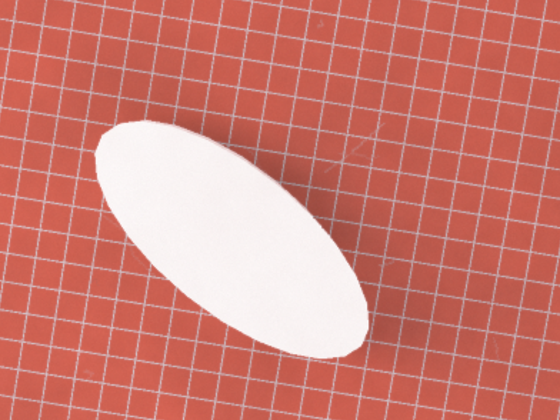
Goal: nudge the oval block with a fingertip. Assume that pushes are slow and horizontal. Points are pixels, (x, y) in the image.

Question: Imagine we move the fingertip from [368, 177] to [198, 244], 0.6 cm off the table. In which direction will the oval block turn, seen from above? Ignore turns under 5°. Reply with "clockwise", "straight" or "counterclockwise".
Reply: straight
